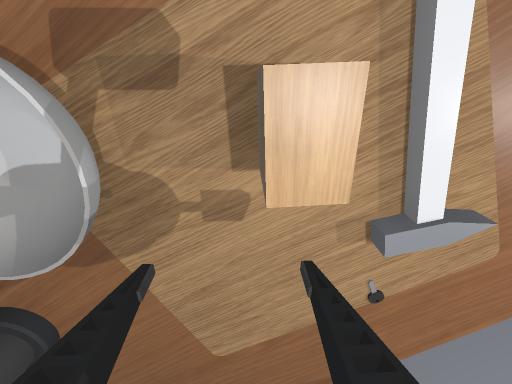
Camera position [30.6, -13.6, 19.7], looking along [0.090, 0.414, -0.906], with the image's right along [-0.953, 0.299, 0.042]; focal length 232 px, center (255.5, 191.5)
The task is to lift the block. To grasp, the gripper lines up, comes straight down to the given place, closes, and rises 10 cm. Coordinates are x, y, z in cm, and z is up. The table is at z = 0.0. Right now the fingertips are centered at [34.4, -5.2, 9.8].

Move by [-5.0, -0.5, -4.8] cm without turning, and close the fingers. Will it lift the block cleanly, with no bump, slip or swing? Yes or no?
No

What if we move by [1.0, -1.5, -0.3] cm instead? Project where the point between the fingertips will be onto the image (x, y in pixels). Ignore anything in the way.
[202, 246]

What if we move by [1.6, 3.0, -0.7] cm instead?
[221, 299]
